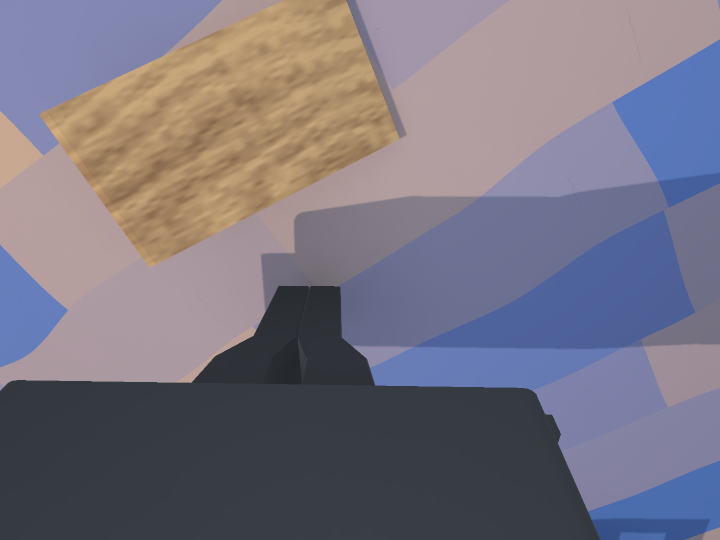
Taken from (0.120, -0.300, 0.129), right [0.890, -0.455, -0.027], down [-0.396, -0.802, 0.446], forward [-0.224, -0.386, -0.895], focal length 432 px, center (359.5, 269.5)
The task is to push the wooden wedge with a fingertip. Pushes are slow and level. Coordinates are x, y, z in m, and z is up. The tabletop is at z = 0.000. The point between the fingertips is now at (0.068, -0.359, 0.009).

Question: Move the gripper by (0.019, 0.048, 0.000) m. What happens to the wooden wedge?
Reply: It slides, and turns counterclockwise by about 25° (seen from above).

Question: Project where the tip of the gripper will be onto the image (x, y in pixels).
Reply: (283, 155)

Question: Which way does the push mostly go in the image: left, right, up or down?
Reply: up
